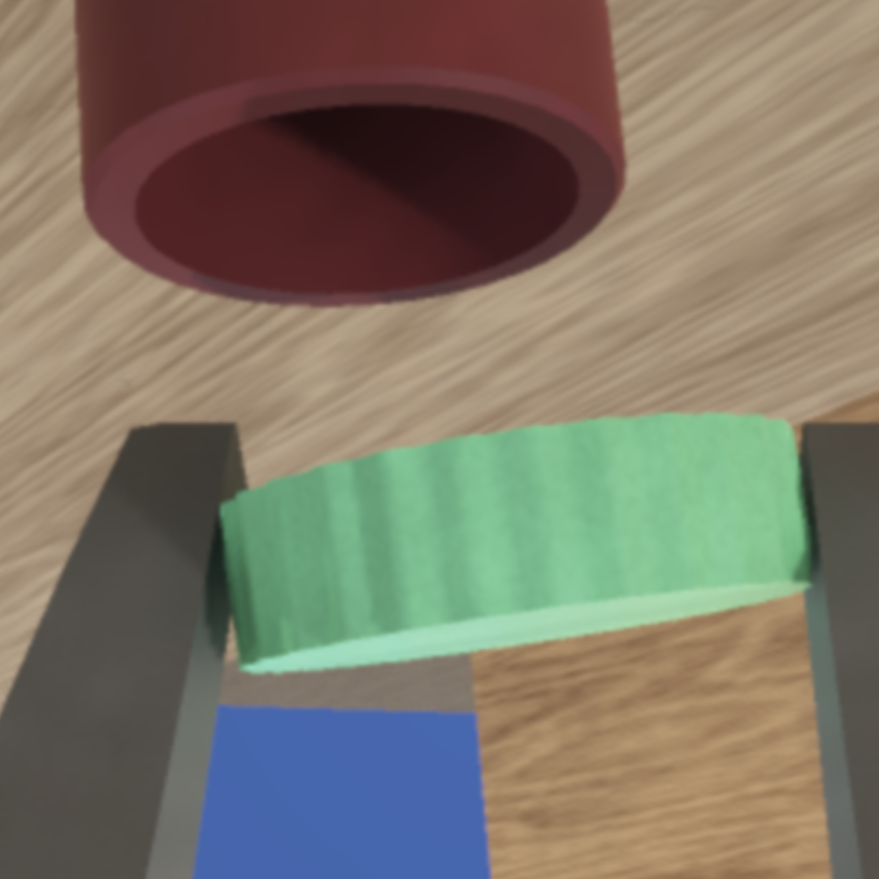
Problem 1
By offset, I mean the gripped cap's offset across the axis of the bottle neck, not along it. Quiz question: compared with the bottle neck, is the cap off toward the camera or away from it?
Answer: Away from it
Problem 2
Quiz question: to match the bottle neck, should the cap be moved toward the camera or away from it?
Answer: Toward it
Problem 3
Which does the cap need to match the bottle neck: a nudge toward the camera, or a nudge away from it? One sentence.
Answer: It needs a nudge toward the camera.
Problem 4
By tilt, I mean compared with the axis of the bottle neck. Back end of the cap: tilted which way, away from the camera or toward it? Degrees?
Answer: Away from the camera, 9°
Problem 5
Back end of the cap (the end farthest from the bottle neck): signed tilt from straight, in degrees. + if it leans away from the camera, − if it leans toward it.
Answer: 9°
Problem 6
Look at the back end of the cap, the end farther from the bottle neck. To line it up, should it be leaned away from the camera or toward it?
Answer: Toward it
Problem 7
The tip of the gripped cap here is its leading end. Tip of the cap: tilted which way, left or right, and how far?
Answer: 3° to the left
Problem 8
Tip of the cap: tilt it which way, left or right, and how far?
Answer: 3° to the right
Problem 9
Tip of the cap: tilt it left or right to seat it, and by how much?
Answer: Right by 3°
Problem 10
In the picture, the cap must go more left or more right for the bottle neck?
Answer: More left
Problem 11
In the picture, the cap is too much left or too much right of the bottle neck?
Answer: Too much right
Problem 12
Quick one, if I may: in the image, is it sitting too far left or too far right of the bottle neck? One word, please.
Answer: right
